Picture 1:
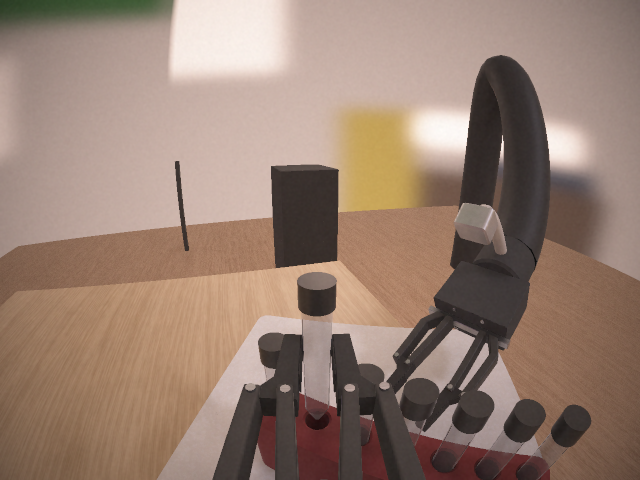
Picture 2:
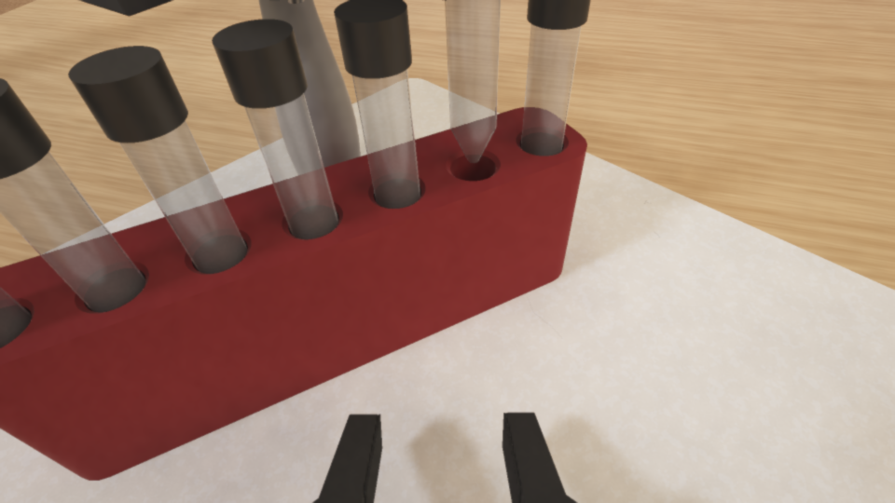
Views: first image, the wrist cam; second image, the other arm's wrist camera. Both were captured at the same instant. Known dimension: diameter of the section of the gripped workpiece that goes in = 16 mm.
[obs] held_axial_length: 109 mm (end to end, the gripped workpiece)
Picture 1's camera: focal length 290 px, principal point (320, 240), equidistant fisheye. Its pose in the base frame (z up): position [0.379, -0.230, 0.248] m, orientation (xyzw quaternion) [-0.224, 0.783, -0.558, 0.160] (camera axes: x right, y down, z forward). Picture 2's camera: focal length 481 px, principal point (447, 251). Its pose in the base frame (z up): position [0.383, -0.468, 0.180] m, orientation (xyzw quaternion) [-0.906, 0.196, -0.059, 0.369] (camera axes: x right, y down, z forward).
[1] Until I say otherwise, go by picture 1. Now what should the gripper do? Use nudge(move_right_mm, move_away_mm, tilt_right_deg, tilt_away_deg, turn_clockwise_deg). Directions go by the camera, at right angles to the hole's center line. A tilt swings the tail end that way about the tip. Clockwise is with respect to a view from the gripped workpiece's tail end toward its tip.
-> nudge(0.0, -0.1, 0, 0, 0)
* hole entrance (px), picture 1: (317, 419)
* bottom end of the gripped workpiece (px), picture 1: (317, 417)
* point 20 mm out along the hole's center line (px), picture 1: (317, 402)
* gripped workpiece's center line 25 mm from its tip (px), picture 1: (317, 395)
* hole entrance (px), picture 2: (473, 164)
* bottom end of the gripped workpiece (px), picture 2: (473, 159)
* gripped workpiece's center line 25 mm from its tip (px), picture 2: (473, 97)
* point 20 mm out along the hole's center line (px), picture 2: (473, 115)
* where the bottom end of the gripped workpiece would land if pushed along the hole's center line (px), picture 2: (473, 164)
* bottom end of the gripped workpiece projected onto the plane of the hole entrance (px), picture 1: (317, 418)
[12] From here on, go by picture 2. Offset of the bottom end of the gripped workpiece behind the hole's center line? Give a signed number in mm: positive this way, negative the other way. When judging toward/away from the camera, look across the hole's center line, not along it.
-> 0.0
